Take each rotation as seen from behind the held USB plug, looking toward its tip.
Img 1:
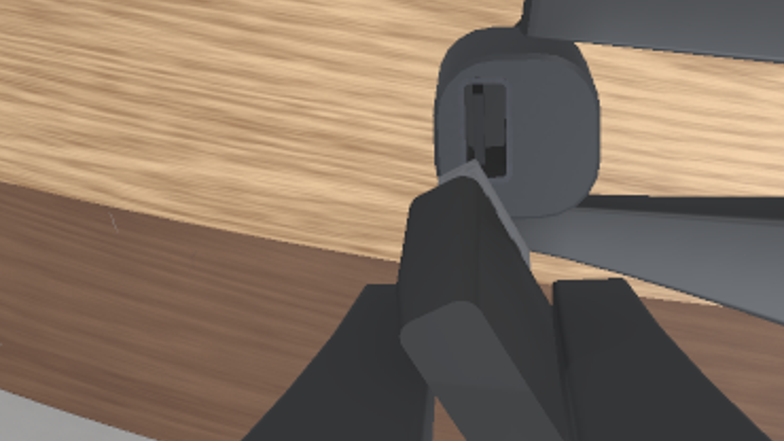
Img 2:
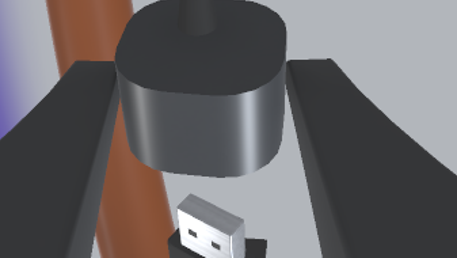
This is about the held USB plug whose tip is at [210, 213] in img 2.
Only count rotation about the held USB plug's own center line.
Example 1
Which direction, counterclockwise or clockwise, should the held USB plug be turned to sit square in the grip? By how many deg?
27° clockwise
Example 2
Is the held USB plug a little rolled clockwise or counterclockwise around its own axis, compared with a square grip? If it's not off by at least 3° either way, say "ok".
Counterclockwise
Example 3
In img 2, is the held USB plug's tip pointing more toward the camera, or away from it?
Toward
